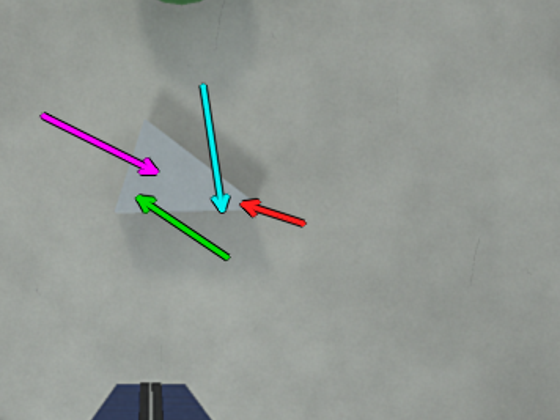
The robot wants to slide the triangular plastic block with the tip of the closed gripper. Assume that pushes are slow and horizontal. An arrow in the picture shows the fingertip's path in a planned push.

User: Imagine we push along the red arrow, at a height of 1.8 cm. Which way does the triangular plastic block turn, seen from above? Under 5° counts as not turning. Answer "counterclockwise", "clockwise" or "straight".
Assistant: straight
